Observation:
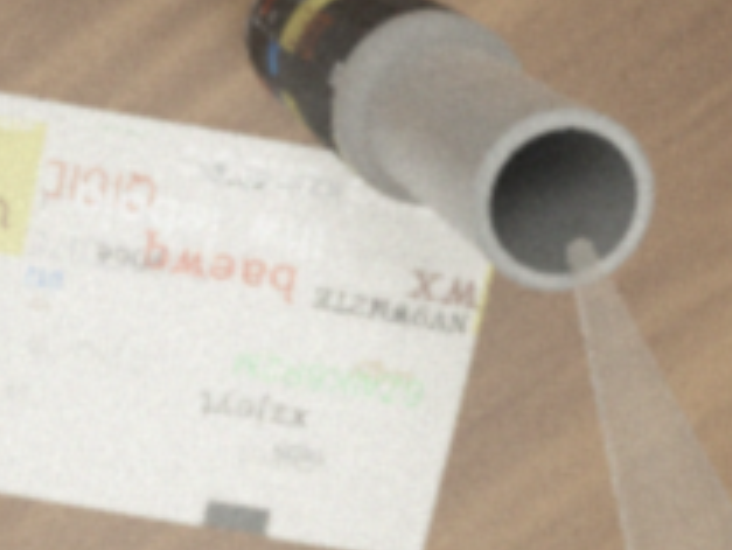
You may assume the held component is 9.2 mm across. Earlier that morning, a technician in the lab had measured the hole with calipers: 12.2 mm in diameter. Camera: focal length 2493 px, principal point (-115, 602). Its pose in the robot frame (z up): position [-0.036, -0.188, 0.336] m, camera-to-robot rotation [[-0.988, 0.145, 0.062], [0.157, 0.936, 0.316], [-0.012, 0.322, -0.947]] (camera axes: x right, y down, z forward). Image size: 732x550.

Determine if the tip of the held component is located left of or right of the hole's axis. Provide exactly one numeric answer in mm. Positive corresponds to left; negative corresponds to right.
0
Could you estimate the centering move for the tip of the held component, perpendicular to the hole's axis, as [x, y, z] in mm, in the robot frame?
[-0.6, -2.5, 0.0]
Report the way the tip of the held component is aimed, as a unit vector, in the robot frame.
[-0.07, -0.35, -0.94]
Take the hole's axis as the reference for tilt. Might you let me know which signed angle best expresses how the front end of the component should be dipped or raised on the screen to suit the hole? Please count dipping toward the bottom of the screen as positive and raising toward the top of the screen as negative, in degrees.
+20.7°
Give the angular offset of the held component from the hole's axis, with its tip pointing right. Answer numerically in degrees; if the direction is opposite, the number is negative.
0.8
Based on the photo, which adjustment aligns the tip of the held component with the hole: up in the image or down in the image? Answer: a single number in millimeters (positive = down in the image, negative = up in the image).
-3
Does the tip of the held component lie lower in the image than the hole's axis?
yes
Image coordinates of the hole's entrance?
(563, 201)
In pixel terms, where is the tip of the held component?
(579, 248)
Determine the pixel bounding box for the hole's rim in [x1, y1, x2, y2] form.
[488, 126, 637, 275]
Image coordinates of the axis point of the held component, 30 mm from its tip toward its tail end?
(660, 473)
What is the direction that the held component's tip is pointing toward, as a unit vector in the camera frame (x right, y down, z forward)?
[0.02, -0.64, 0.77]
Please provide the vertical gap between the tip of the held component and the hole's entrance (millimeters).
7 mm
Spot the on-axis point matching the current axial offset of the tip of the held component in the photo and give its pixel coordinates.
(584, 216)
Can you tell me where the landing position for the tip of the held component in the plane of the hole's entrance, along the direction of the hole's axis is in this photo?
(558, 232)
